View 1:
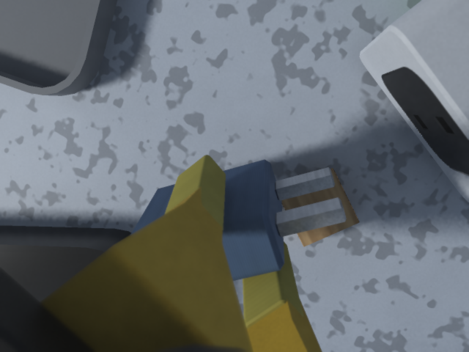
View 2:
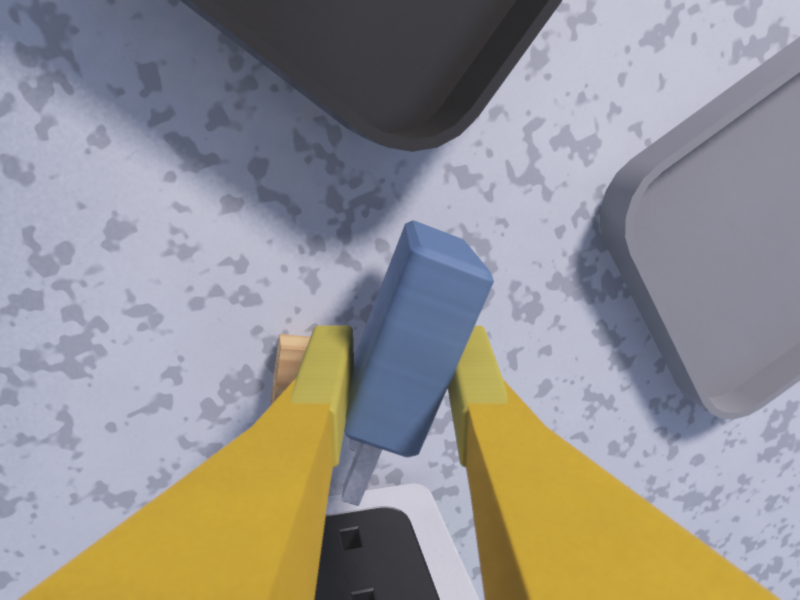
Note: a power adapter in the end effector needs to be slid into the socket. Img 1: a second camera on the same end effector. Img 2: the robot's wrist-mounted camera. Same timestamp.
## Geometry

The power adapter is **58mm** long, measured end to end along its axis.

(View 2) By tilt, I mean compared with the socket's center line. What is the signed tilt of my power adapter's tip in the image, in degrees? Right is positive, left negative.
-21.4°
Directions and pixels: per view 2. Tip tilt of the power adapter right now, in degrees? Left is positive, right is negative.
+21.4°
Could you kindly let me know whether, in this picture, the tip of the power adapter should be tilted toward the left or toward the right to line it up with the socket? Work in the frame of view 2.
The tip should be tilted toward the right.
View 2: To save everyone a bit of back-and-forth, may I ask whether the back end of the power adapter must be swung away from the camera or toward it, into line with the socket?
Toward
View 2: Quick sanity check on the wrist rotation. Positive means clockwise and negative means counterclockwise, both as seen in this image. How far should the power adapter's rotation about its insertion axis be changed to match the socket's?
-13.6°
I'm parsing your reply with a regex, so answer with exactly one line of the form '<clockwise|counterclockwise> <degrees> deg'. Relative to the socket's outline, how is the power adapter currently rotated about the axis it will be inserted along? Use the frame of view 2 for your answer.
clockwise 13.6 deg
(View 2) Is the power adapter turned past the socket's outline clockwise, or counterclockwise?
clockwise
